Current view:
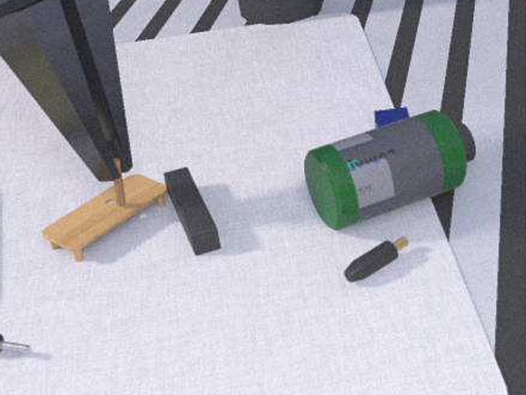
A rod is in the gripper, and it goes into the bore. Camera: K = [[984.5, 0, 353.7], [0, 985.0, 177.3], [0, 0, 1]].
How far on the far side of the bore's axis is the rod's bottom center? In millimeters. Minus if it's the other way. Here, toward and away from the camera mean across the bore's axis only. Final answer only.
-8.2

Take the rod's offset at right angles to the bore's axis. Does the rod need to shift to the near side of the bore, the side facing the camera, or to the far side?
far

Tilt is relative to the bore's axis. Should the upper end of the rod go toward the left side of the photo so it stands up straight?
Yes

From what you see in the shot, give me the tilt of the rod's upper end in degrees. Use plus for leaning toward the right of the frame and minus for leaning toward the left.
5°

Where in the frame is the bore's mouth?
(110,201)

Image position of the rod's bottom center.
(121,204)

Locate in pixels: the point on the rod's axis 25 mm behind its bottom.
(116,166)

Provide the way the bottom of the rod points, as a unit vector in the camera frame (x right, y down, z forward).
[-0.01, 0.85, 0.53]

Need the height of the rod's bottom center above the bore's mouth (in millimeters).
1.6 mm

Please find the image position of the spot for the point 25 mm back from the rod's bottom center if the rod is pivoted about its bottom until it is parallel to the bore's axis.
(111,167)

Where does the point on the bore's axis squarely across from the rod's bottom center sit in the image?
(110,199)

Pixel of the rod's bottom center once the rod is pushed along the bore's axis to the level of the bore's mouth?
(122,206)
